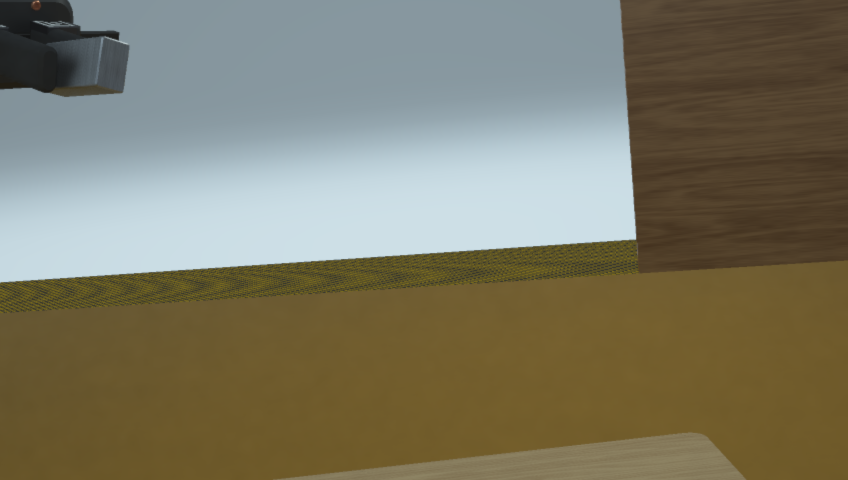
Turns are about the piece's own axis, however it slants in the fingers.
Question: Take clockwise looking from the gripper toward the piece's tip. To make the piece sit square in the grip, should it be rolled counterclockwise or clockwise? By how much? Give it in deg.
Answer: Clockwise, 16 deg

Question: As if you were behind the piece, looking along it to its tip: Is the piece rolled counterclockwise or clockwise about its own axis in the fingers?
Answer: Counterclockwise

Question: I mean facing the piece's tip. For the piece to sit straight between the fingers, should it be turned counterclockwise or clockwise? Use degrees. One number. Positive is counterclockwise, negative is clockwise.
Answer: +16
